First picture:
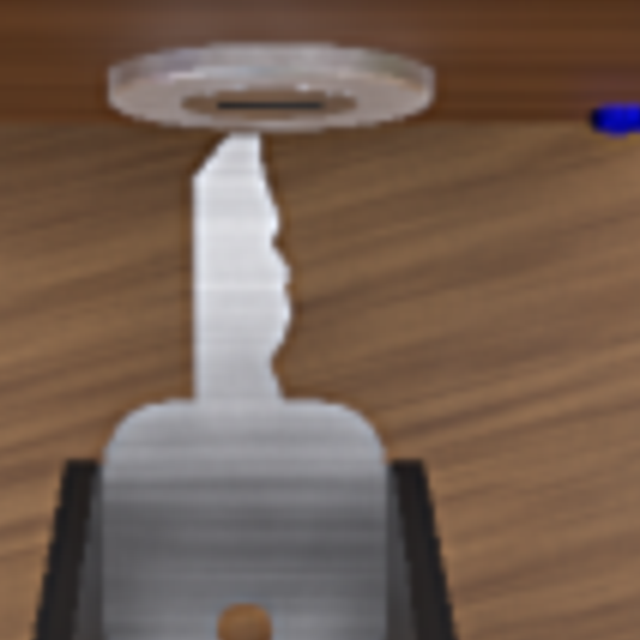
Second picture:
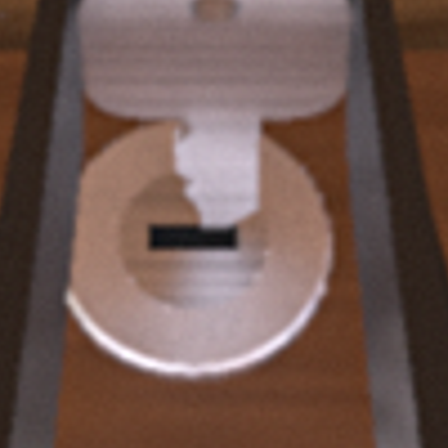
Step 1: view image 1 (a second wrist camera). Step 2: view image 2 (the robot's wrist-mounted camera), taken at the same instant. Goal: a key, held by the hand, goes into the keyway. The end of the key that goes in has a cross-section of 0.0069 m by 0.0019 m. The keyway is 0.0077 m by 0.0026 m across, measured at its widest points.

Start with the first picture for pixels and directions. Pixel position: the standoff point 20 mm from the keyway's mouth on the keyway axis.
(270, 380)
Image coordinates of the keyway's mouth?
(270, 104)
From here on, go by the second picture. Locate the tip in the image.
(215, 216)
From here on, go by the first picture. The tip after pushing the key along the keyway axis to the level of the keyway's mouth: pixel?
(244, 105)
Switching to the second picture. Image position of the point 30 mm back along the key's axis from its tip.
(215, 29)
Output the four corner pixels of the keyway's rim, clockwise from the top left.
(148, 223), (238, 223), (238, 252), (148, 252)
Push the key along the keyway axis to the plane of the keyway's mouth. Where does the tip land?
(215, 229)
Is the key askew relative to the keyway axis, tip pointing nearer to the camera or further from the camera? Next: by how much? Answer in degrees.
0 degrees
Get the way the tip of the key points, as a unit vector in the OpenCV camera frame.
[0.00, 0.66, 0.75]
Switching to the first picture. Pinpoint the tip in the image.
(244, 137)
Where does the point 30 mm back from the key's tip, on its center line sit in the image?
(244, 555)
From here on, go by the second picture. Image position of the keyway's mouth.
(193, 237)
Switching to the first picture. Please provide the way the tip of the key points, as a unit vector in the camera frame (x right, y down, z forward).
[0.00, -0.99, 0.16]
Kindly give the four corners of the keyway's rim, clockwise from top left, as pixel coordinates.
(216, 100), (323, 100), (322, 107), (217, 107)
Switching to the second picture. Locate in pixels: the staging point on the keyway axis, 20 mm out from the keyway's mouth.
(191, 121)
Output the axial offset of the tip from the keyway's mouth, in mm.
2.3 mm
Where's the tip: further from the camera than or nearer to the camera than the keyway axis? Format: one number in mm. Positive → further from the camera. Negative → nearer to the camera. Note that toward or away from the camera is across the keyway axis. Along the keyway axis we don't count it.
0.8
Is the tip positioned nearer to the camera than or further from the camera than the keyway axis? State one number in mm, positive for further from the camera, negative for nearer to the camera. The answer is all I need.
0.8
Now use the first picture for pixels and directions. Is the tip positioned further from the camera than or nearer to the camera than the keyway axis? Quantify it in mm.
Further, 0.8 mm
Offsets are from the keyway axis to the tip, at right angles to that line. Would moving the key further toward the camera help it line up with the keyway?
Yes
